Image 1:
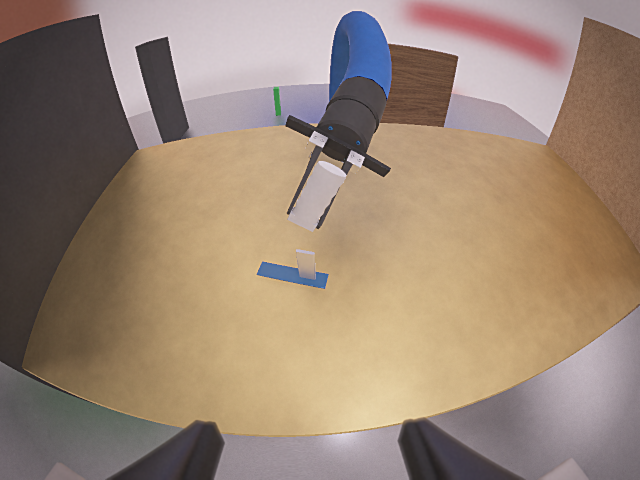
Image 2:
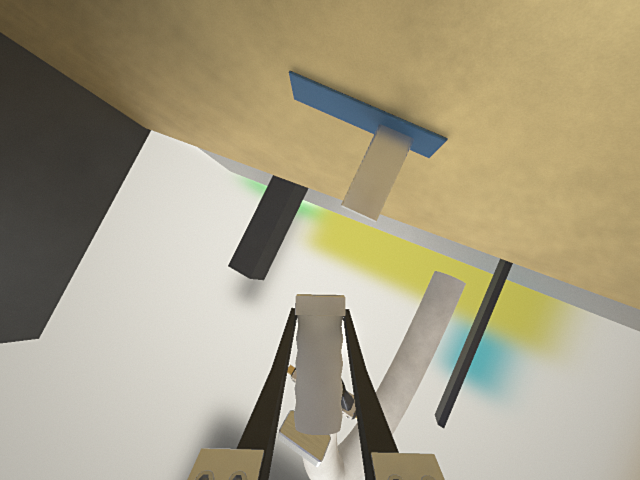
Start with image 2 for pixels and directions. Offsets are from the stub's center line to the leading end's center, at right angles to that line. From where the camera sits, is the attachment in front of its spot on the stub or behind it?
behind
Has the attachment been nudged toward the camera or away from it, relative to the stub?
Away from it
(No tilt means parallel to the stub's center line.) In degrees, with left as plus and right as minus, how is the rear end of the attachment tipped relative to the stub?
-24°
